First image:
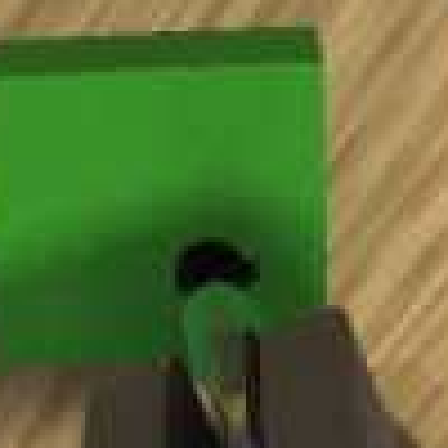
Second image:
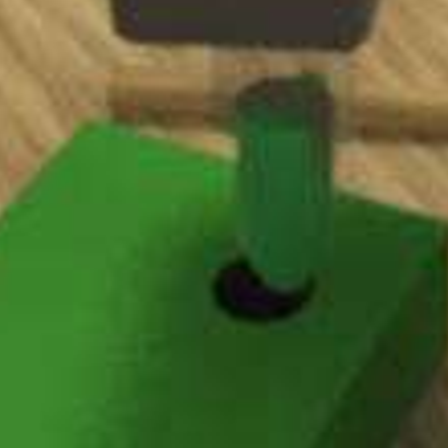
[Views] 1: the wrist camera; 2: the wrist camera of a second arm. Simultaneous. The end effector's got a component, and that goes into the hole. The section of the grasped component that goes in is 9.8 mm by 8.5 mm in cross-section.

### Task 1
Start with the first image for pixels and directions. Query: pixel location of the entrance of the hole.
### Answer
(210, 273)

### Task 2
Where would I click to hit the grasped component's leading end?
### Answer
(212, 298)

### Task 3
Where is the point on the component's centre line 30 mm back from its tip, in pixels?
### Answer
(240, 412)

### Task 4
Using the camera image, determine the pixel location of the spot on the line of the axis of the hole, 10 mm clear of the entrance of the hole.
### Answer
(210, 307)

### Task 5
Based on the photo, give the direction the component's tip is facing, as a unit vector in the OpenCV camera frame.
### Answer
[-0.11, -0.51, 0.86]

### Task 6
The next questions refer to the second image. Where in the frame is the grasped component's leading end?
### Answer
(287, 277)

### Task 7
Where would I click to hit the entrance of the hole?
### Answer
(263, 287)

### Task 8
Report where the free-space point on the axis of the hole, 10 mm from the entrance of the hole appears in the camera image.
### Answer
(255, 204)

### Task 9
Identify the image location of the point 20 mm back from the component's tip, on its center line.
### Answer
(284, 87)

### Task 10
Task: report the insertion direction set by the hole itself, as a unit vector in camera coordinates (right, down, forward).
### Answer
[0.02, 0.73, 0.68]

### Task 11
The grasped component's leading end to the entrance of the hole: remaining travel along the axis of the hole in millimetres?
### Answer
2 mm

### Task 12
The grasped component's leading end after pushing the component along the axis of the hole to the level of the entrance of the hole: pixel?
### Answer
(288, 294)

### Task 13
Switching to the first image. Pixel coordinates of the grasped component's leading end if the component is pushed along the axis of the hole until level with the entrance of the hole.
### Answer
(212, 291)

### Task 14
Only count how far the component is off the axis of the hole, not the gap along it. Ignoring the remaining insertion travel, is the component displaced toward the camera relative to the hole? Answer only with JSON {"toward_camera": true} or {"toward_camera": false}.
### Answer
{"toward_camera": false}

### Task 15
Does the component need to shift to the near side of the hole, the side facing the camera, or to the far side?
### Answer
near

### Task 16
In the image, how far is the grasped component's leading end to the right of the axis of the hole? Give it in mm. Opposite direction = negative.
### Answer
0

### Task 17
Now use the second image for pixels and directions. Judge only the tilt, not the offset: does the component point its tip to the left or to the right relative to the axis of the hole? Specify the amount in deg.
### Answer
left, 3°

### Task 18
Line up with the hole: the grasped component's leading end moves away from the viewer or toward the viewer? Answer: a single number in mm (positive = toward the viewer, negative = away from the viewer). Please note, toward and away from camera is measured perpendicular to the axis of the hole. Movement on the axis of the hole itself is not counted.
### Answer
-1

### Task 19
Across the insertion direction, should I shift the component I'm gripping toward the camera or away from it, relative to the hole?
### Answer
I should shift it away from the camera.
